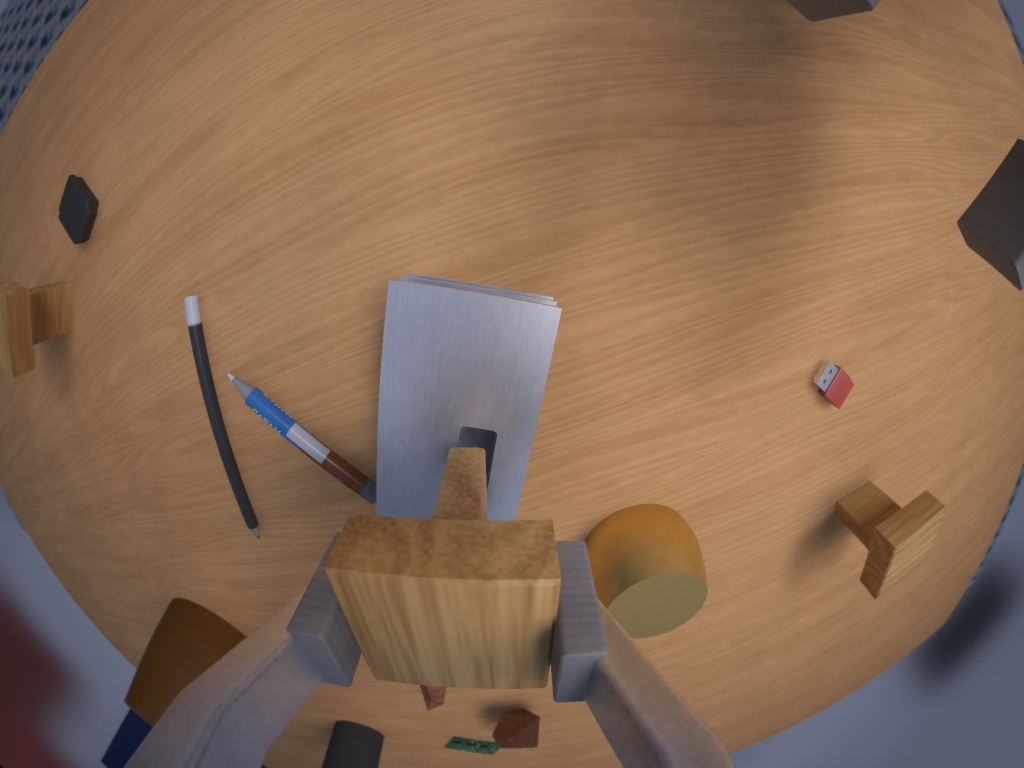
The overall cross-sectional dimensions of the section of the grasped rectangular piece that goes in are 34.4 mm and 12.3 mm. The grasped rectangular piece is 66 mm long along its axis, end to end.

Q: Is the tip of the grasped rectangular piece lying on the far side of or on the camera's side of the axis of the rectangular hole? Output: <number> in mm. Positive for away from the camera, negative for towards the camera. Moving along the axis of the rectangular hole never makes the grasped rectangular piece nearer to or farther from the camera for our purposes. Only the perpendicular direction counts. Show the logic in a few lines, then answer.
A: Tip at [469, 489], rectangular hole at [472, 470]
Gap along the axis ≈ 6.7 mm
Pushed straight in, it lands at [471, 478]
Its miss has a component of 8.5 px away from the camera
Scale that way ≈ 2.23 px/mm
Offset = 8.5 / 2.23 = 3.8 mm
Final answer: 3.8

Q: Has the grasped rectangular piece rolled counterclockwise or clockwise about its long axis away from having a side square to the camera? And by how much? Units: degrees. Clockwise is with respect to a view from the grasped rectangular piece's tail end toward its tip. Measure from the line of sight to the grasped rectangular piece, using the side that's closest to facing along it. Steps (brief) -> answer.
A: Across its tip, its midline runs from [452, 488] to [486, 489]
Square to the camera, that would run from [452, 486] to [486, 491]
So it's rolled about 10° counterclockwise
Final answer: counterclockwise, 10°

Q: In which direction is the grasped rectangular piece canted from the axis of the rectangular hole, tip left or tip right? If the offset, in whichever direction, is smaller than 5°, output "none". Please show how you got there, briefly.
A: Tip at [469, 489]
50 mm back along its center line: [454, 596]
If it were straight, that would be at [452, 595]
The difference has a component of 2.7 px right
At about 3.88 px/mm, that's 2.7 / 3.88 = 0.7 mm
Its tail end leans asin(0.7 / 50) = 1° that way, so its tip points left
Final answer: none

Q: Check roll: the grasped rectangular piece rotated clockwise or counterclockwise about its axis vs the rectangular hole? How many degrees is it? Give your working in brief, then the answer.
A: Across its tip, its midline runs from [452, 488] to [486, 489]
Matched to the rectangular hole, that would run from [452, 486] to [486, 491]
So it's rolled about 10° counterclockwise
Final answer: counterclockwise, 10°
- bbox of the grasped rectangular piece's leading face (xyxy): [449, 447, 488, 525]
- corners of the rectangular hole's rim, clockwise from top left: [460, 425], [497, 431], [483, 510], [450, 504]
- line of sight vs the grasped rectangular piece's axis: 36°
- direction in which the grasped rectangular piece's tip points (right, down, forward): [-0.01, -0.33, 0.94]
